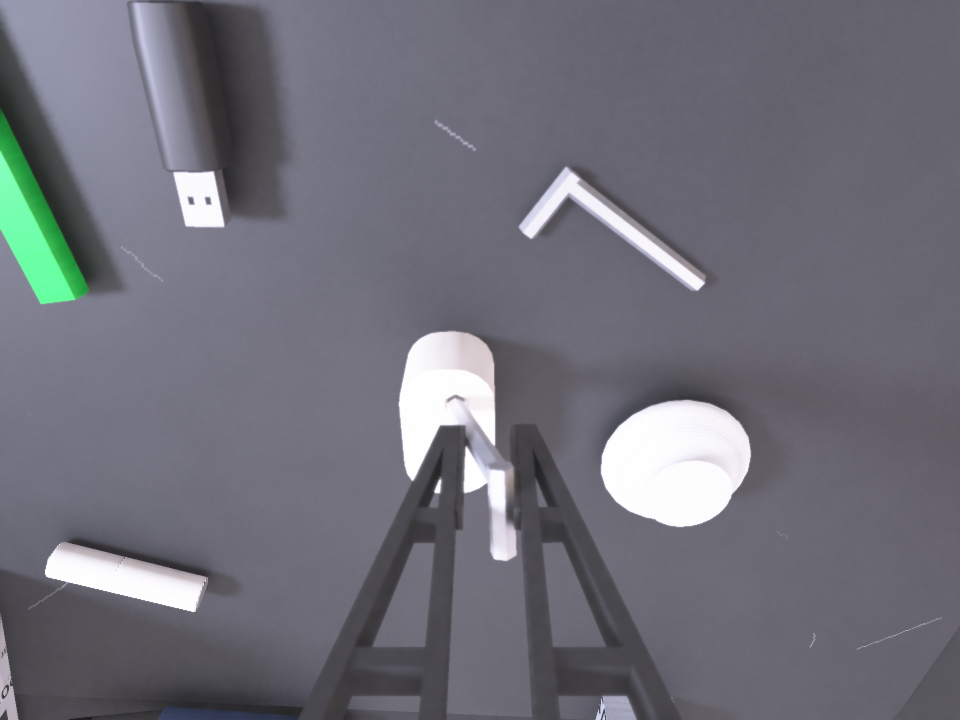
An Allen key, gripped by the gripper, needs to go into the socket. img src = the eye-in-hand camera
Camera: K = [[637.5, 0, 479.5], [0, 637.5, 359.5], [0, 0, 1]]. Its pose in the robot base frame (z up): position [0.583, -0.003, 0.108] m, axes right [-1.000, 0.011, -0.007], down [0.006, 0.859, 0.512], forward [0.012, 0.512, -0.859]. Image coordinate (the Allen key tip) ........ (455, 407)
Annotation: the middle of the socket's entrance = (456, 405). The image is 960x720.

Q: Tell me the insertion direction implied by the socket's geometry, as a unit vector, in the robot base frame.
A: [0.00, 0.00, -1.00]
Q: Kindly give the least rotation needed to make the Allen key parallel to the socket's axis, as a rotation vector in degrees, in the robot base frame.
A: [-17, 14, 0]
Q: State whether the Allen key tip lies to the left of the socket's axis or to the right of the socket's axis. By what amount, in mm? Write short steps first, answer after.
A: Tip at (455, 407), socket at (456, 405)
Gap along the axis ≈ 2.3 mm
Pushed straight in, it lands at (455, 401)
Its miss has a component of 1.1 px to the left
Scale that way ≈ 4.35 px/mm
Offset = 1.1 / 4.35 = 0.3 mm
Final answer: left, 0.3 mm
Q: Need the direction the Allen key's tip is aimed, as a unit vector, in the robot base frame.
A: [0.24, 0.29, -0.93]
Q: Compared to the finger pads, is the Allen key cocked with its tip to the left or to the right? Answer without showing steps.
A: left
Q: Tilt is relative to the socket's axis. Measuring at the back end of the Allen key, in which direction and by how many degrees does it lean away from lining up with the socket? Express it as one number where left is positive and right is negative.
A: -12°
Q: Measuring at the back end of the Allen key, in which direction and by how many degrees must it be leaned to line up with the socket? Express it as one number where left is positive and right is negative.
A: +12°
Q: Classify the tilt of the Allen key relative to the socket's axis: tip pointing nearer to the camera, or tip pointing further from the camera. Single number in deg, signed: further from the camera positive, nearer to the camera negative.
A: 18
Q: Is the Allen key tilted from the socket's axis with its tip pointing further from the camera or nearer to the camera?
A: further
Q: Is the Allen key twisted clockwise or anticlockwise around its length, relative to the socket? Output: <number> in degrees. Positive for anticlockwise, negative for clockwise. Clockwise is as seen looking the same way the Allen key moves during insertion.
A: 0
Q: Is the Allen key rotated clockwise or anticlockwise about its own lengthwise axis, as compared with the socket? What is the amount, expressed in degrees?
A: 0°
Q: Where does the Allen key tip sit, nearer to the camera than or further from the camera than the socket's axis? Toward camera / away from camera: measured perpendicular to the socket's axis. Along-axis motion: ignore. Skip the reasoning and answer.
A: nearer
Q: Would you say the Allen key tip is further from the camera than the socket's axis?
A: no
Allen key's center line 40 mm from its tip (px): (500, 478)
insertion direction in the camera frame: [0.01, -0.51, 0.86]
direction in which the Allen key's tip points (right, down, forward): [-0.23, -0.23, 0.95]
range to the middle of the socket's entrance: 14.7 cm
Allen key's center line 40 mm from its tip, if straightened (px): (446, 540)
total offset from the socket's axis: 1.0 mm
